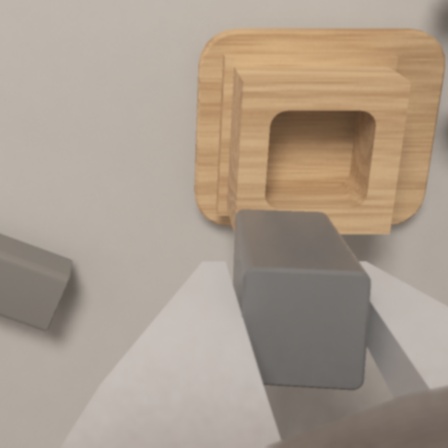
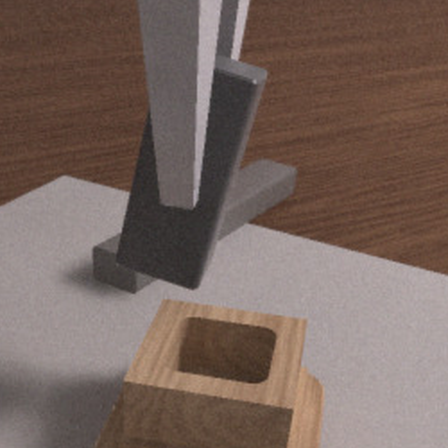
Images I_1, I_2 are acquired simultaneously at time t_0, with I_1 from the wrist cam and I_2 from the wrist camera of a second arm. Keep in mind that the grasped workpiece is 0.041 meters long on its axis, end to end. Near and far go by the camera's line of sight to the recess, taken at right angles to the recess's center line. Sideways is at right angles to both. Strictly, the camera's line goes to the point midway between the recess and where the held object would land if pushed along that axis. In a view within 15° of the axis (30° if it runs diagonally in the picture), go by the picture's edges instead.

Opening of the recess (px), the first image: [319, 161]
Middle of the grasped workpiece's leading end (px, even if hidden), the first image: [279, 254]
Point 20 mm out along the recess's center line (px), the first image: [345, 198]
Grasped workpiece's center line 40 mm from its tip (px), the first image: [303, 329]
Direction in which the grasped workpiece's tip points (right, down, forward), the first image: [0.11, -0.17, 0.98]
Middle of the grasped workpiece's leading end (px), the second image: [164, 263]
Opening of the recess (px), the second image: [221, 348]
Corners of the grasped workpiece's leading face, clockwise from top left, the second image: [136, 238], [208, 262], [194, 291], [115, 264]
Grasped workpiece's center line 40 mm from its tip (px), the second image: [216, 63]
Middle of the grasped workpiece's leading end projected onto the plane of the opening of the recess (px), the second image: [162, 314]
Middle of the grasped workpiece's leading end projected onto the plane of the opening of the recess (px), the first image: [268, 227]
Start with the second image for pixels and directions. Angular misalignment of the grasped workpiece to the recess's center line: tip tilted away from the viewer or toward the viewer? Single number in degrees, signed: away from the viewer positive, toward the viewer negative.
-4
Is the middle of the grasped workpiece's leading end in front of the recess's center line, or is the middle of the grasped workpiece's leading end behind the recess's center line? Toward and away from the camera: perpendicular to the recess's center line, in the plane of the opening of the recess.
Behind
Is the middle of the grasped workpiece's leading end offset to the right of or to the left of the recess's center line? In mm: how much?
Left, 13.2 mm
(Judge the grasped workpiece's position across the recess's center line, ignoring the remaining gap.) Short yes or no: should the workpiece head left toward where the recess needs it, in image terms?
No
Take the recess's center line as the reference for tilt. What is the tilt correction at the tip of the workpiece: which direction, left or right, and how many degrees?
Right, 12°
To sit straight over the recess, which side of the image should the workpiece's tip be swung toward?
Right
